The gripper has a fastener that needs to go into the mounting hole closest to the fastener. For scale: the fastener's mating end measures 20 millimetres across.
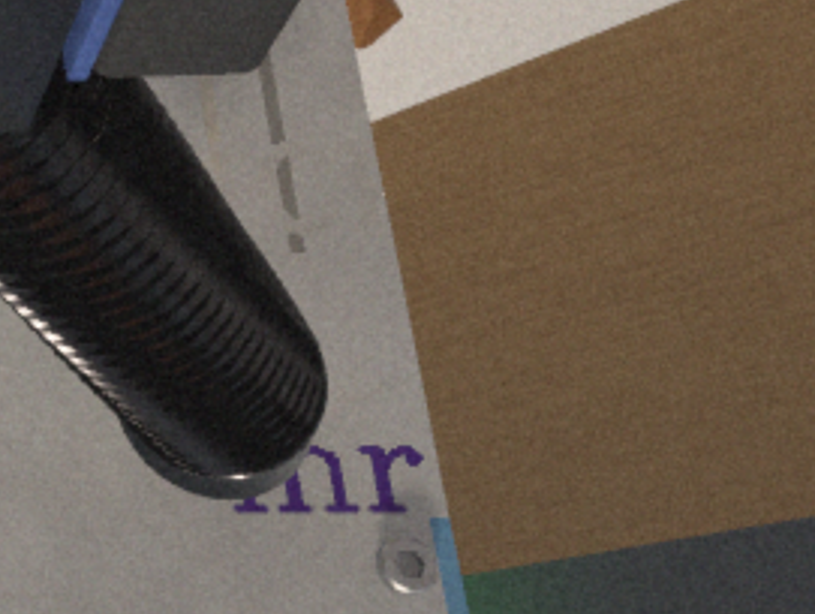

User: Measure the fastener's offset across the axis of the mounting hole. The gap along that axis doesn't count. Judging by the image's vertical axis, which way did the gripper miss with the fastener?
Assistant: Down

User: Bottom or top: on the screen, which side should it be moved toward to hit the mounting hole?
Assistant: top

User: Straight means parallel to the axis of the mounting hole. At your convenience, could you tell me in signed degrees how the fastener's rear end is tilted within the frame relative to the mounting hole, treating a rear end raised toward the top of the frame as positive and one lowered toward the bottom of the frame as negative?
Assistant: +4°

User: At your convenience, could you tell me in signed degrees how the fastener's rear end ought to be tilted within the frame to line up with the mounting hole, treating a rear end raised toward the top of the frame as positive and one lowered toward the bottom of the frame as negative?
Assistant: -4°

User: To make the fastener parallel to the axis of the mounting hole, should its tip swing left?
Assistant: yes

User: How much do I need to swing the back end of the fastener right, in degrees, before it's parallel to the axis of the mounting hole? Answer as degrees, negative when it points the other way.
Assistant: 27
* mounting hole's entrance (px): (213, 400)
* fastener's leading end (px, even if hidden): (226, 385)
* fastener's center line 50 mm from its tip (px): (82, 209)
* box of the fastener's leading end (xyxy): [133, 297, 322, 476]
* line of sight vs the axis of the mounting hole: 22°
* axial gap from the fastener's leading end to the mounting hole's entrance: 15.4 mm
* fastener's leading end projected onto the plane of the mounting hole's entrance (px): (186, 422)
